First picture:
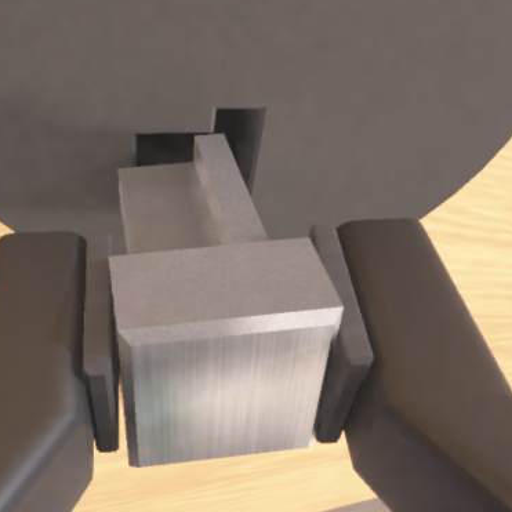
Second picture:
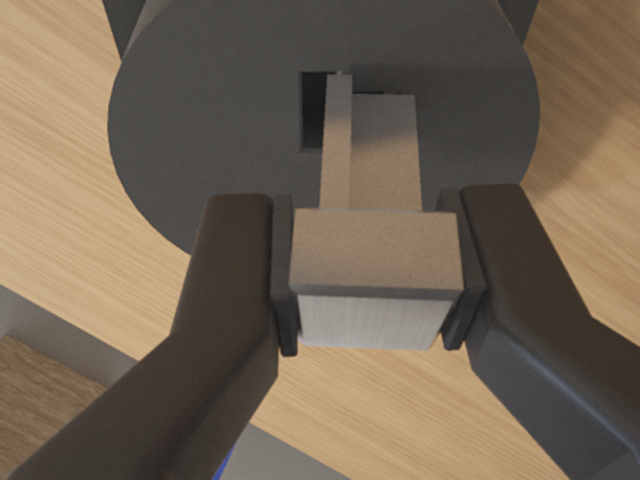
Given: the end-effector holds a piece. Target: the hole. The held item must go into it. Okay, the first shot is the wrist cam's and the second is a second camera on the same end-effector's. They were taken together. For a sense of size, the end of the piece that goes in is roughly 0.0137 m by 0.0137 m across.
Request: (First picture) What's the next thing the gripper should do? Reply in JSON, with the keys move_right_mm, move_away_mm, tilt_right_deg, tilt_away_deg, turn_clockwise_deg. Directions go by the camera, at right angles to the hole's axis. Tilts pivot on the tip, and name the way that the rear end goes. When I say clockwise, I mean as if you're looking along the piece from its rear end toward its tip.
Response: {"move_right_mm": 3.5, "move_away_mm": -2.0, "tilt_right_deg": -6, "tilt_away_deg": 9, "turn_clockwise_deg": 2}
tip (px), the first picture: [170, 184]
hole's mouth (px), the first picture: [194, 160]
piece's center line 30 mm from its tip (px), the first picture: [213, 344]
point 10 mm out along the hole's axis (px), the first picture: [201, 213]
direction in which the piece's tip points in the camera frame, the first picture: [-0.12, -0.65, 0.75]
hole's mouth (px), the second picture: [348, 114]
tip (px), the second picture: [369, 108]
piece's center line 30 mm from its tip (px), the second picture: [369, 273]
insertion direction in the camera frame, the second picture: [-0.04, -0.77, 0.64]
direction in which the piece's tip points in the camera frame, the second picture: [0.05, -0.86, 0.51]
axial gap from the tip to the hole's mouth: 1.8 mm
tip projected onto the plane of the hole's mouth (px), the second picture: [368, 101]
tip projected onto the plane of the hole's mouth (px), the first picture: [169, 175]
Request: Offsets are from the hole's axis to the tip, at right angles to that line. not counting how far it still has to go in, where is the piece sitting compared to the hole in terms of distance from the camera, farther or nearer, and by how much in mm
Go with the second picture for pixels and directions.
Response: nearer, 1.8 mm
